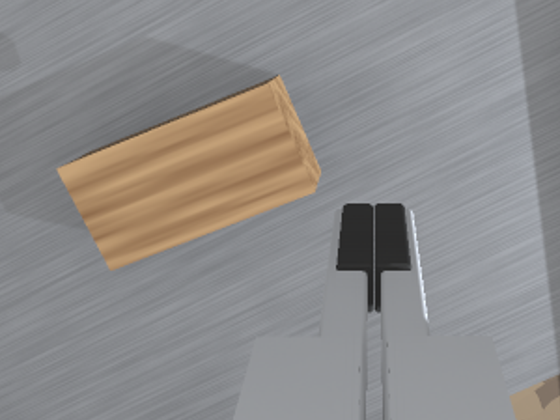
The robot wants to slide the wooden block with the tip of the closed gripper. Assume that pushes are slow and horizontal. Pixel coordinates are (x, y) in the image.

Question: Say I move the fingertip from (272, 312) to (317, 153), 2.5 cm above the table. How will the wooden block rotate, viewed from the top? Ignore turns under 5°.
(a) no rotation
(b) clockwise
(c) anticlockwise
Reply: c
